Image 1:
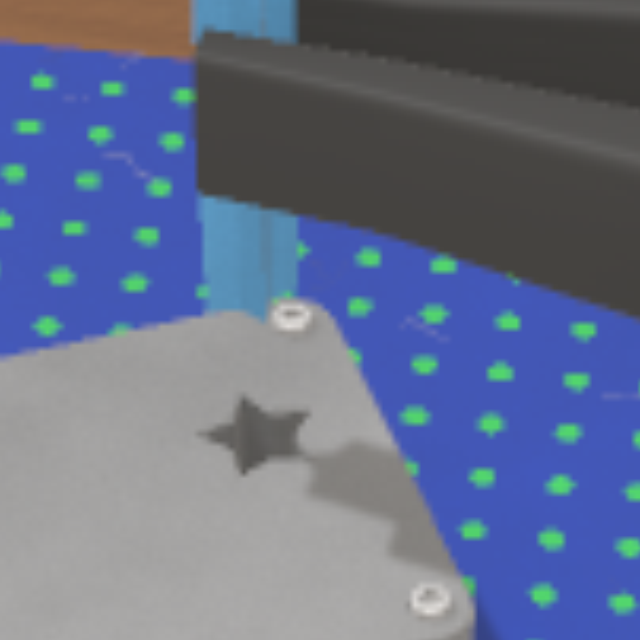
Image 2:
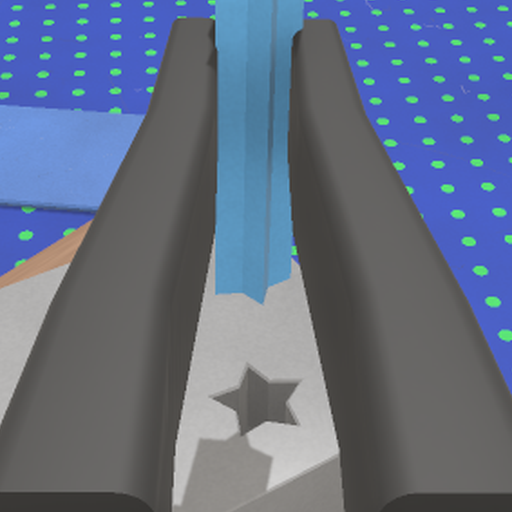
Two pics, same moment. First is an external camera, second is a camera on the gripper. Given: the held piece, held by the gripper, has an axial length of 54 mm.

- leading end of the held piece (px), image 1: (246, 291)
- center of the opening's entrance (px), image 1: (260, 434)
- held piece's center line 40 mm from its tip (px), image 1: (239, 23)
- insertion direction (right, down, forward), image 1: [-0.05, 0.64, 0.77]
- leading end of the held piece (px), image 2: (249, 278)
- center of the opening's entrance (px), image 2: (259, 399)
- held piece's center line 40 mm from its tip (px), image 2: (254, 48)
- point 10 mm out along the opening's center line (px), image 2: (260, 355)
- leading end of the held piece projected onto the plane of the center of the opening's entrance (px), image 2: (246, 395)
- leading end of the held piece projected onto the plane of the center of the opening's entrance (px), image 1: (250, 443)
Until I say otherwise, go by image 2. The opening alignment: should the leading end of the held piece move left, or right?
right
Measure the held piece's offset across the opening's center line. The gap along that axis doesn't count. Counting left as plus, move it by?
-2.1 mm
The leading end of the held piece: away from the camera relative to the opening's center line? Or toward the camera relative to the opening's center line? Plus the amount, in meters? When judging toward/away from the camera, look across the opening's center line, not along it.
away, 0.0008 m
